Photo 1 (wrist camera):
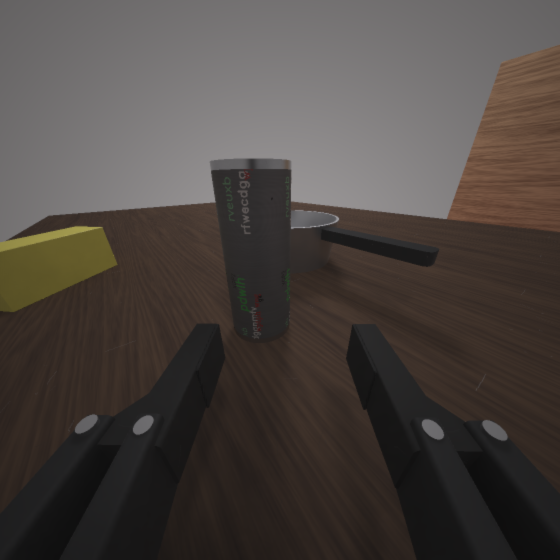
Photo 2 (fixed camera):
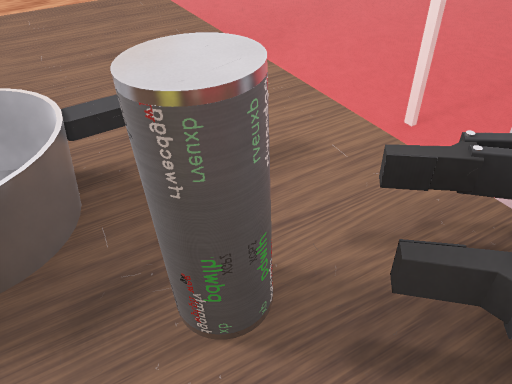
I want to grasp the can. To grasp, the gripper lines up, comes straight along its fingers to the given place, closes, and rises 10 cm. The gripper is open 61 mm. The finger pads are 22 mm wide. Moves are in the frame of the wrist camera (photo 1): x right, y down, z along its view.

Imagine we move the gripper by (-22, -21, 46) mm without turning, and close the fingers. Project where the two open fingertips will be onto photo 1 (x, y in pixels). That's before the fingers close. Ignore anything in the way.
(209, 292) and (295, 292)

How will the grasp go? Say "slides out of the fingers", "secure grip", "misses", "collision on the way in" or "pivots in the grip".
misses
